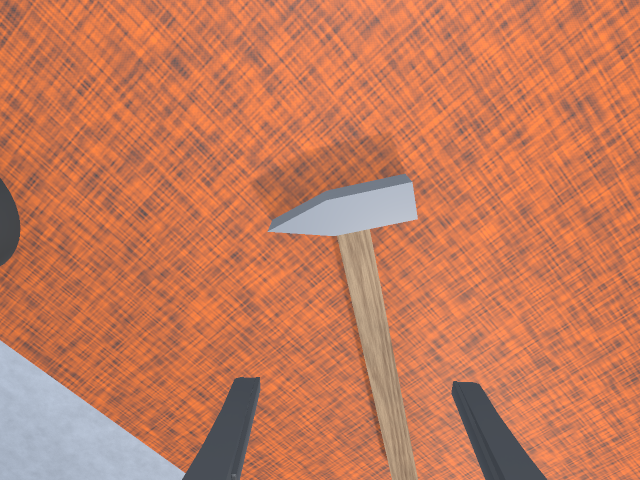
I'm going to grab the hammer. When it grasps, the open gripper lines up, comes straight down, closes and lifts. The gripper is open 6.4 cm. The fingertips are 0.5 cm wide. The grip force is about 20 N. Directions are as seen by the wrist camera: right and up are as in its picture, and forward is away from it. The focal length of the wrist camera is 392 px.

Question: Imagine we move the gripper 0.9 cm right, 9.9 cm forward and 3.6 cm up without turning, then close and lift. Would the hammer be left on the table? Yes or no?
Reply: Yes
